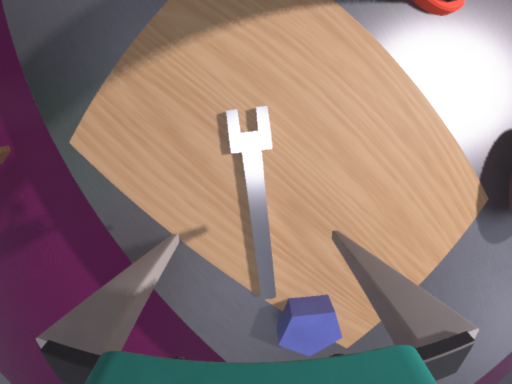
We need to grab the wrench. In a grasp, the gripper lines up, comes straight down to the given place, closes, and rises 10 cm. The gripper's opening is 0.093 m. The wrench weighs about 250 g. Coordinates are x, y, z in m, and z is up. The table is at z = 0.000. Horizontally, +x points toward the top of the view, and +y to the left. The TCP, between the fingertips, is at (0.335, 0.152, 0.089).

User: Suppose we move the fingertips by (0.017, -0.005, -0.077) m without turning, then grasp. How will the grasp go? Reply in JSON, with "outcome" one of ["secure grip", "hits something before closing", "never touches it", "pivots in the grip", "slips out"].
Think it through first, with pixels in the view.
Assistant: Open fingertips: (206, 182) and (313, 180)
Their height above the table: 0.012 m
Way in: clear.
Between the pads: nothing. They close 0.003 m short of it.
Answer: {"outcome": "never touches it"}

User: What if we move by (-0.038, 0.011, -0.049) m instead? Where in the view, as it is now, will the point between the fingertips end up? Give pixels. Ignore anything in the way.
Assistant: (241, 255)

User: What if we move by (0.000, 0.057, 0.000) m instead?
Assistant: (162, 236)

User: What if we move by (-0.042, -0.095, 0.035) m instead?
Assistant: (408, 314)

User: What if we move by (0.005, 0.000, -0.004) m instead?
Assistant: (254, 227)
